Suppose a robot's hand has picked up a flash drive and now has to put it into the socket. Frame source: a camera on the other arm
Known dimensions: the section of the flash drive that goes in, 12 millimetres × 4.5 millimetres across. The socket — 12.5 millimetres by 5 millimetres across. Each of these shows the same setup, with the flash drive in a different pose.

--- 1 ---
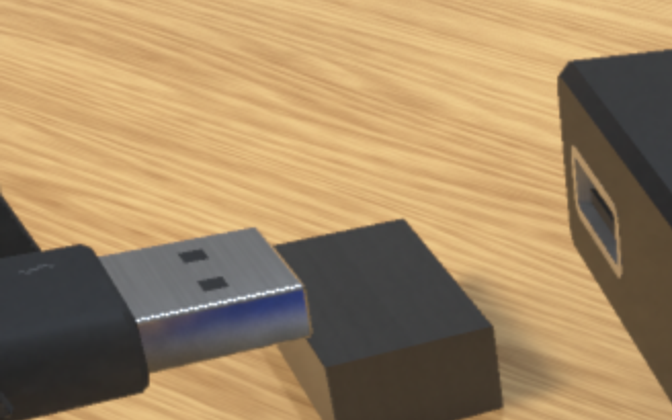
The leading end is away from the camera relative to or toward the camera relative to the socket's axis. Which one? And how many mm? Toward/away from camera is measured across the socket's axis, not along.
Toward, 2.9 mm

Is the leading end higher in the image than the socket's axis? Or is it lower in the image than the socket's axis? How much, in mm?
Lower, 1.7 mm

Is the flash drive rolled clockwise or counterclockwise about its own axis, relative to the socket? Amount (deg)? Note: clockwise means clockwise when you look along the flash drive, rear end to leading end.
Counterclockwise, 1 degree

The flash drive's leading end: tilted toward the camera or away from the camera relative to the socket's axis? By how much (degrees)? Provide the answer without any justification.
Away, 10 degrees

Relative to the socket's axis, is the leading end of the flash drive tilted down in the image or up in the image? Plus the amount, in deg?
Up, 3 degrees
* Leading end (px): (285, 280)

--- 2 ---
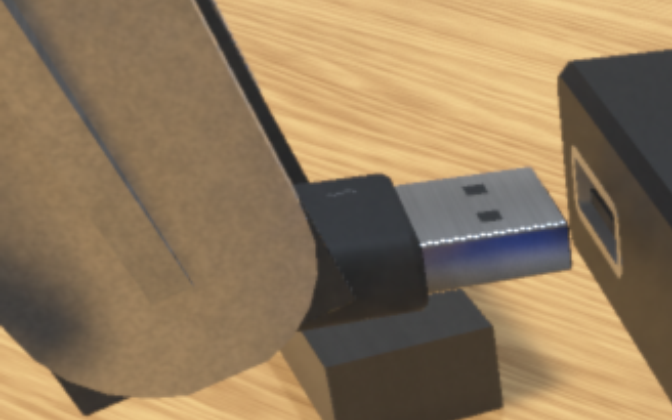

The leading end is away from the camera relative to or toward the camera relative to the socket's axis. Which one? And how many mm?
0.0 mm

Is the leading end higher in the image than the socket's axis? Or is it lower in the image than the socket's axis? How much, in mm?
0.0 mm

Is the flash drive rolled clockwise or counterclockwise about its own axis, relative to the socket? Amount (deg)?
0 degrees

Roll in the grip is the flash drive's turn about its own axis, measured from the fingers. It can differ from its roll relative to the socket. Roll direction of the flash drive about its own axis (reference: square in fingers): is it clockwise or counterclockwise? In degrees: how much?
0 degrees

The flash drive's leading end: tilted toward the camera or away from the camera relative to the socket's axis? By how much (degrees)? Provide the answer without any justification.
0 degrees

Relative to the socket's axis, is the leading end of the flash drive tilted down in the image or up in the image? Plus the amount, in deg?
0 degrees
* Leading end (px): (552, 216)

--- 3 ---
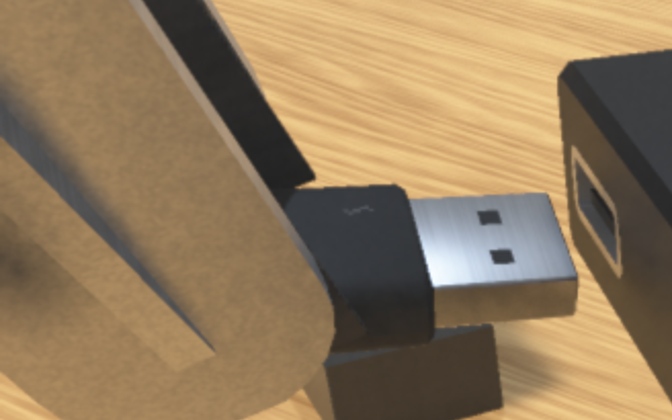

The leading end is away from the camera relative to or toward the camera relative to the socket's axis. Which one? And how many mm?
Away, 1.8 mm

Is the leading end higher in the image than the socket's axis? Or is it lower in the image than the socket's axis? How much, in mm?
Lower, 3.2 mm

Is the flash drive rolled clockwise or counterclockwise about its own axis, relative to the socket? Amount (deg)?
Clockwise, 13 degrees

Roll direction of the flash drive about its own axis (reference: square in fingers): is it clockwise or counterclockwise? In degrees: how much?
Counterclockwise, 4 degrees

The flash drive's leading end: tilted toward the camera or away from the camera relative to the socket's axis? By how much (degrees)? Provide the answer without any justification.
Away, 1 degree

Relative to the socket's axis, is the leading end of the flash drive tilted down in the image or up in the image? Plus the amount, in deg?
Down, 5 degrees
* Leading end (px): (562, 253)

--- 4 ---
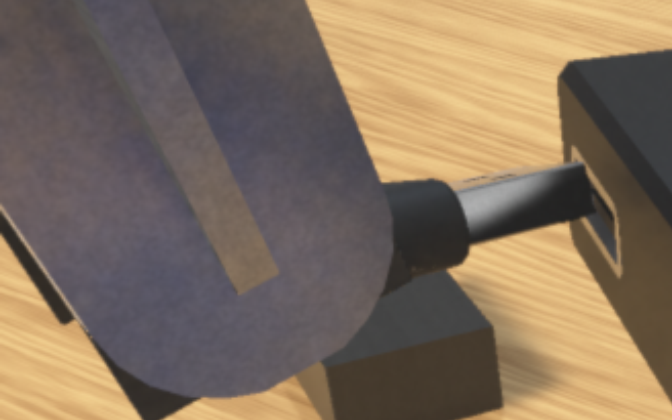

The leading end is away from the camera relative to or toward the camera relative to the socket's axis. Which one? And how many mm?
Toward, 1.0 mm

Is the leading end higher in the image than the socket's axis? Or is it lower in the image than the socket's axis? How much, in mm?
Higher, 2.2 mm

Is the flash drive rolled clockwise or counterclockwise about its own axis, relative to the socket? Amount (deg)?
Counterclockwise, 23 degrees

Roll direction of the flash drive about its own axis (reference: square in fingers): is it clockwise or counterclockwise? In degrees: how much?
Counterclockwise, 23 degrees

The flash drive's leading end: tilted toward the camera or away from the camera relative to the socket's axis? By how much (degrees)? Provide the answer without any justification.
Away, 15 degrees

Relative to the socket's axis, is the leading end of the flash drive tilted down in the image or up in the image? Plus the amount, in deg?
Up, 5 degrees
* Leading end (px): (558, 189)

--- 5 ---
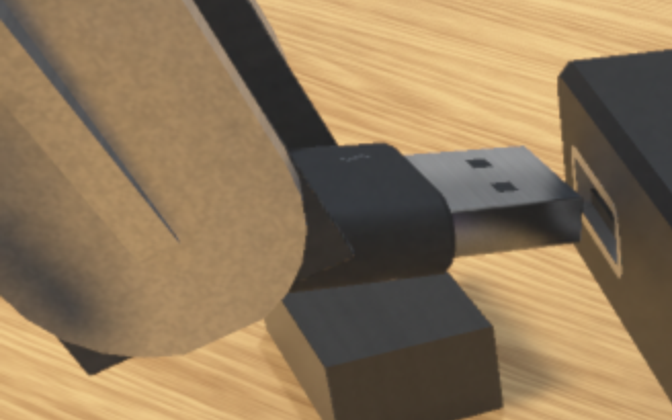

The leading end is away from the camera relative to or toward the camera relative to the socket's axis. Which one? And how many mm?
Away, 4.6 mm

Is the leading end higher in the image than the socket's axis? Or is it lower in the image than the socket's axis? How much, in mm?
Higher, 2.0 mm

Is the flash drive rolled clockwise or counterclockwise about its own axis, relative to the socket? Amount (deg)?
0 degrees

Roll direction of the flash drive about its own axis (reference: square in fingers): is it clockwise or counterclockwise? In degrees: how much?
Counterclockwise, 2 degrees

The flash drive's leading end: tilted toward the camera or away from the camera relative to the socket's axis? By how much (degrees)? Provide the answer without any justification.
Away, 13 degrees

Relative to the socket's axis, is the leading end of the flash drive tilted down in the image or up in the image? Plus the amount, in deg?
Down, 3 degrees
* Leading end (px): (553, 193)

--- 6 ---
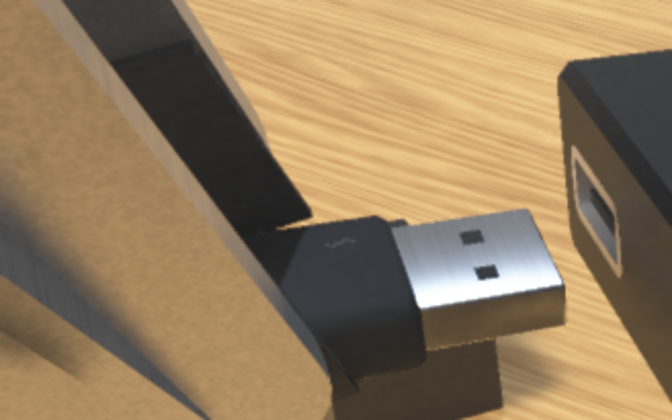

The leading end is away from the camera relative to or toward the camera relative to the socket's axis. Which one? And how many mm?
Away, 2.1 mm

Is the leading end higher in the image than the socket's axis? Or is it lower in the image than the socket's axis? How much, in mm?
Lower, 4.0 mm

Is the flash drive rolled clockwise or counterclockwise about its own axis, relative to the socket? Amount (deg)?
Clockwise, 9 degrees

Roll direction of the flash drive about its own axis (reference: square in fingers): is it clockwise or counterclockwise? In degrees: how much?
Counterclockwise, 20 degrees

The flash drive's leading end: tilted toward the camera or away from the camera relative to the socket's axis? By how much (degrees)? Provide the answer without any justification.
0 degrees

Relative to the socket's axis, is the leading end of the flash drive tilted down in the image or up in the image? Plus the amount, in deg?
0 degrees
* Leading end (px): (548, 265)

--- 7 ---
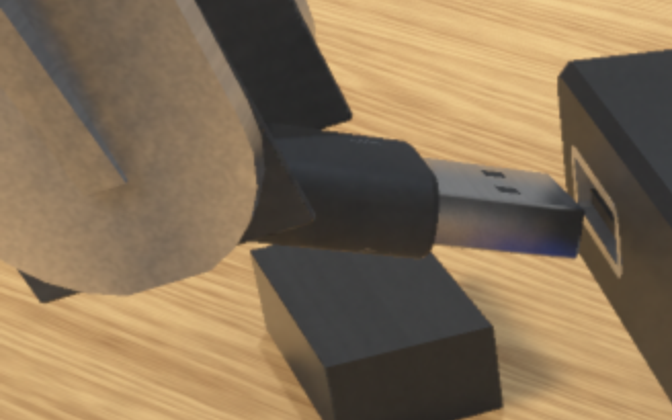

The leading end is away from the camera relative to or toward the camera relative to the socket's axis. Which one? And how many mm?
Away, 0.1 mm

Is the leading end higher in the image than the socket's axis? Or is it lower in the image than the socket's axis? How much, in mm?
Lower, 0.1 mm

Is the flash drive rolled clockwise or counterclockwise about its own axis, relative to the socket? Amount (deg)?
Counterclockwise, 9 degrees

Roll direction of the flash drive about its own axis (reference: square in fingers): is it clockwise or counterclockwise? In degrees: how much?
Counterclockwise, 14 degrees

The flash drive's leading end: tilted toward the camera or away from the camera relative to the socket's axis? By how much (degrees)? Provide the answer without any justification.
Away, 5 degrees

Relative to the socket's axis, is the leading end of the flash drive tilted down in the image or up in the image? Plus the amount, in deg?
Down, 15 degrees
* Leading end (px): (563, 215)

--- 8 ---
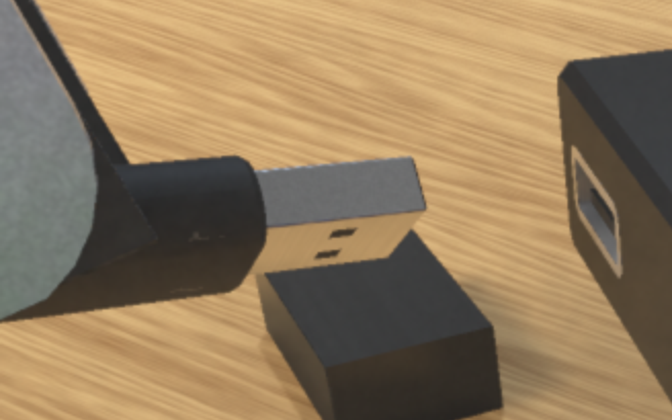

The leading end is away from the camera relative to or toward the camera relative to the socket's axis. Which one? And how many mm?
Toward, 4.8 mm

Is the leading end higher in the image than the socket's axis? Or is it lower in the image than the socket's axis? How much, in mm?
Higher, 2.5 mm

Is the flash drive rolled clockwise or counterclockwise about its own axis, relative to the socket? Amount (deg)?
Counterclockwise, 42 degrees

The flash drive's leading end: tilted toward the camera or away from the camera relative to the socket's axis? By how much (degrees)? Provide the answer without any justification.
Away, 12 degrees

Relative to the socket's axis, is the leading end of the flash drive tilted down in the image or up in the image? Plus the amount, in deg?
Down, 2 degrees
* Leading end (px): (401, 208)
